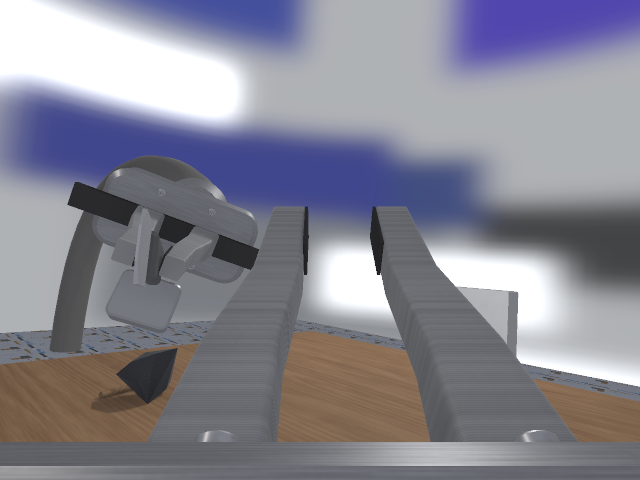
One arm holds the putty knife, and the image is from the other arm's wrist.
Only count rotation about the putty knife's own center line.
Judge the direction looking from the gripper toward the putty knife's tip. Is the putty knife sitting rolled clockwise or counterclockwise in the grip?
Clockwise
